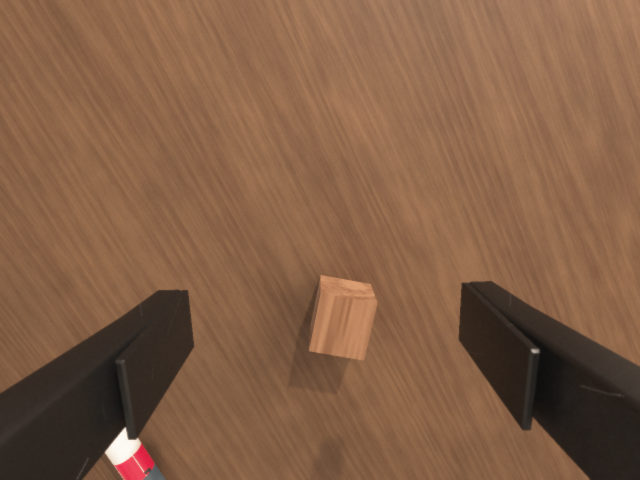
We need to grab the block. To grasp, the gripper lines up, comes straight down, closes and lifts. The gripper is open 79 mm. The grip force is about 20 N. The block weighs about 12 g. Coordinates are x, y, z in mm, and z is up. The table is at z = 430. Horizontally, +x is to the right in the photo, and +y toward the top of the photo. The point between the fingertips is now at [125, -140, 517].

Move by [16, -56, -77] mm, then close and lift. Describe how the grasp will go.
It slips out as the fingers close.
